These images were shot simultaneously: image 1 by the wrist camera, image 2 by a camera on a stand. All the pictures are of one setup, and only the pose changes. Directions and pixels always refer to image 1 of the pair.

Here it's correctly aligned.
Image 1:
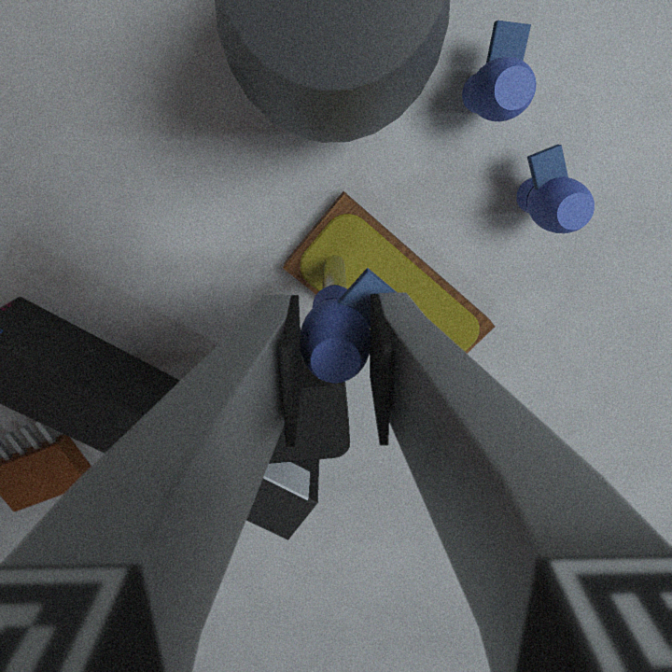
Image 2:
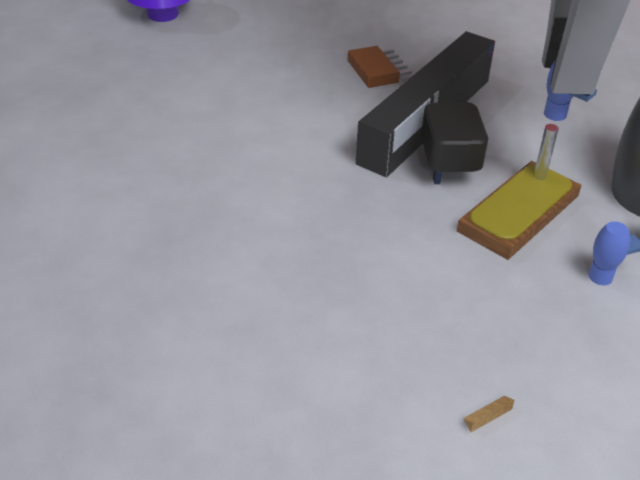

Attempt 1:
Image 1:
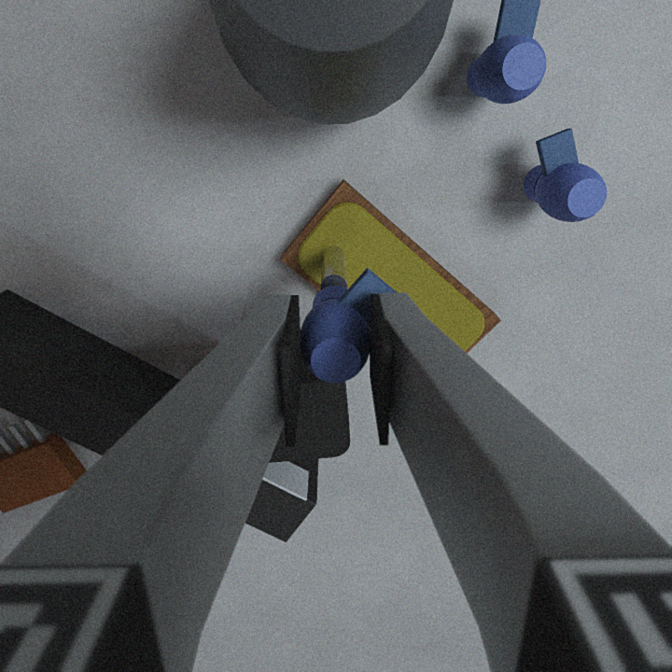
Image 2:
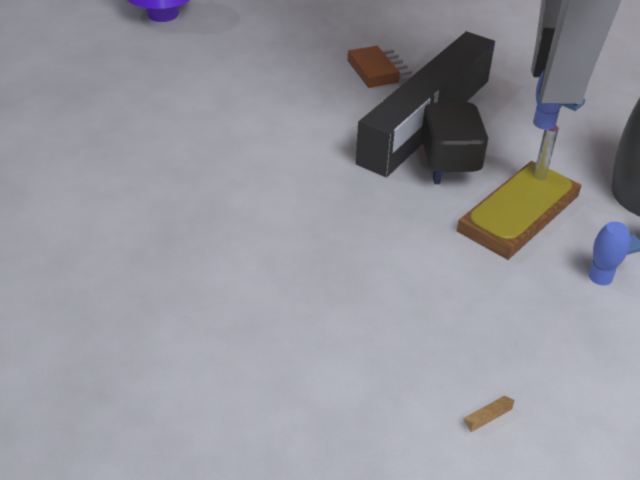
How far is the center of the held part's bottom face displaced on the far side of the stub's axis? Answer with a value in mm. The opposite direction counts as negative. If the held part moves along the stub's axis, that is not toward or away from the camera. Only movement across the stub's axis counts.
5.0

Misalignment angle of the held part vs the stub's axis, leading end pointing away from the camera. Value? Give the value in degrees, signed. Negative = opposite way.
0
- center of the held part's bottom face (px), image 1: (334, 306)
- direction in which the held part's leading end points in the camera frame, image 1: [-0.01, -0.40, 0.92]

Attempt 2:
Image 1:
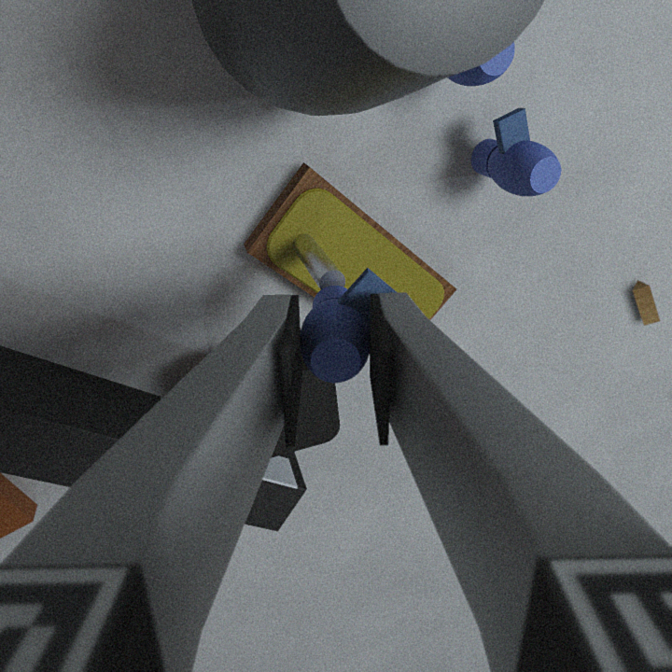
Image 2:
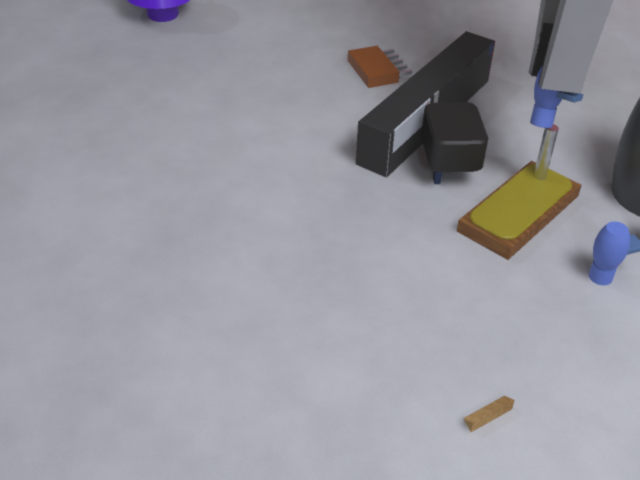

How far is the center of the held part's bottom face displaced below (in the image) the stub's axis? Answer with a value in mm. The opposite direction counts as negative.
6.8

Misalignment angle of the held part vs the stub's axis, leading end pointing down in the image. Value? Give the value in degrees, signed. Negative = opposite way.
5
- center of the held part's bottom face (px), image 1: (334, 306)
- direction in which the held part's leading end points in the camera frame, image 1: [-0.01, -0.40, 0.92]
